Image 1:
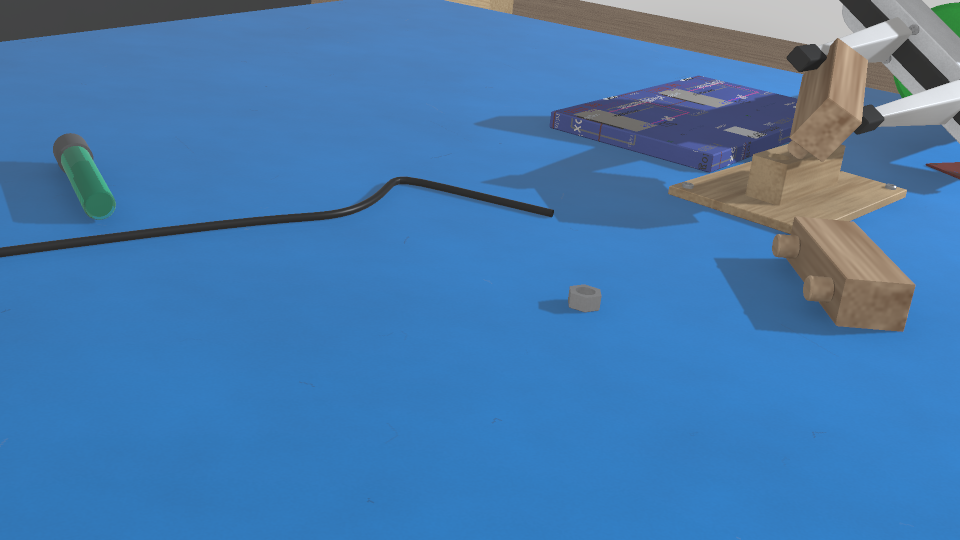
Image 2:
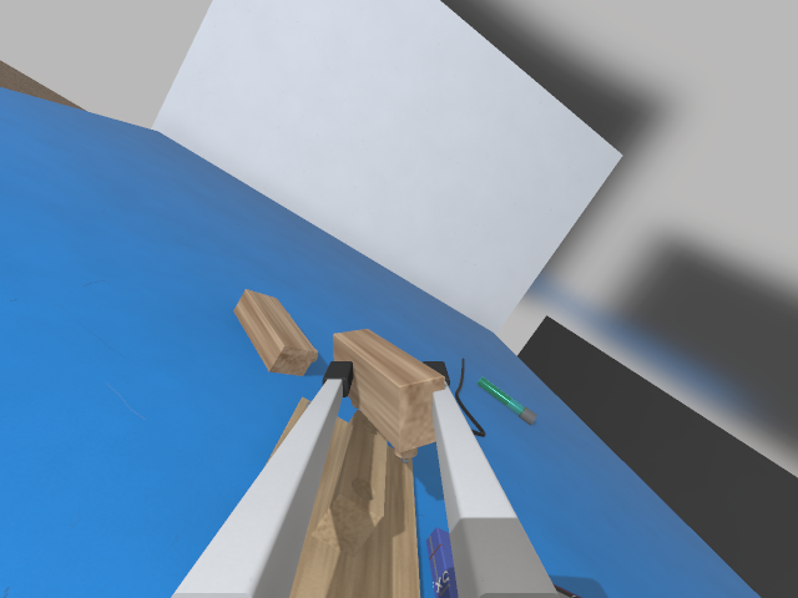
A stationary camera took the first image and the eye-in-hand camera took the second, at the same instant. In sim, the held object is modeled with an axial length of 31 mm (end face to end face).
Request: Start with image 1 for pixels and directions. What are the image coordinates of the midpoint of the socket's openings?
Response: (800, 150)

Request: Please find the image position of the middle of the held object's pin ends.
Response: (798, 130)

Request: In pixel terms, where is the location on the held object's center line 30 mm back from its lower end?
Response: (848, 79)

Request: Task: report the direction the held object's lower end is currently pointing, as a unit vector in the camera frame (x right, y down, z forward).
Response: [-0.50, 0.62, 0.61]

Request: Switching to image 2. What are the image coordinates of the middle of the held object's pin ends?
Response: (381, 426)

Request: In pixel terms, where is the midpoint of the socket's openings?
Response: (367, 453)

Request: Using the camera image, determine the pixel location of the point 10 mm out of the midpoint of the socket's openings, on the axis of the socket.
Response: (381, 433)

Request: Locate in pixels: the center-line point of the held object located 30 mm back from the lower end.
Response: (380, 353)

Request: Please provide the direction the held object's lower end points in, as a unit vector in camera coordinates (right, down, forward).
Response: [0.00, 0.98, 0.21]

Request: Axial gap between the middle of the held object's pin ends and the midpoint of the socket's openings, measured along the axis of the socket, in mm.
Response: 9.2 mm

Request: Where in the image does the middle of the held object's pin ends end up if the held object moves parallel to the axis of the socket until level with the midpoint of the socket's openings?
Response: (368, 444)

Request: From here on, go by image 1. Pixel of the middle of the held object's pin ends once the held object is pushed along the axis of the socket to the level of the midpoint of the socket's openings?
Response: (794, 152)

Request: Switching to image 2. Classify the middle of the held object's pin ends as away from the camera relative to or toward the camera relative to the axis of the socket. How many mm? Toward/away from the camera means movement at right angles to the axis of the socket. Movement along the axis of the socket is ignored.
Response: Away, 5.9 mm

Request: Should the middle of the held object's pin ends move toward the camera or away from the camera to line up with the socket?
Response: Toward

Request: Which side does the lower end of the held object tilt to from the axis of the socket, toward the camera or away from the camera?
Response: Away

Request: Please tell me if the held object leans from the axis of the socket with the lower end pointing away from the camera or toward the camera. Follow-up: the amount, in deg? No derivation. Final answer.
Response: Away, 10.3 deg

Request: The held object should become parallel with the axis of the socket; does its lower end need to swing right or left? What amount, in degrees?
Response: Left, 30.8 deg

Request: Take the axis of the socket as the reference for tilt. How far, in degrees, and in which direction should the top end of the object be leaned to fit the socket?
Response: 30.8° to the right

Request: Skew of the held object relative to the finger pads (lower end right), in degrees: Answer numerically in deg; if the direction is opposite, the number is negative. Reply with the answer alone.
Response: 0.0

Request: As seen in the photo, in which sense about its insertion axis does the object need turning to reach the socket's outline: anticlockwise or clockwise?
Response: clockwise

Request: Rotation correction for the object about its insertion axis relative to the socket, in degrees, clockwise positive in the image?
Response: +28.2

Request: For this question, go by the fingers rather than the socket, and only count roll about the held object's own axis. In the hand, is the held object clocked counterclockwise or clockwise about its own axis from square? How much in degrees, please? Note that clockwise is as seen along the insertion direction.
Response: Counterclockwise, 28.2 deg

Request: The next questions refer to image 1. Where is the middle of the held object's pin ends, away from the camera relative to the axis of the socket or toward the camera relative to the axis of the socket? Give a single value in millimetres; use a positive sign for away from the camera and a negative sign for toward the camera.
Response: -5.7

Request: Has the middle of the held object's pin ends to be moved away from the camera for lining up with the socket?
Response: Yes
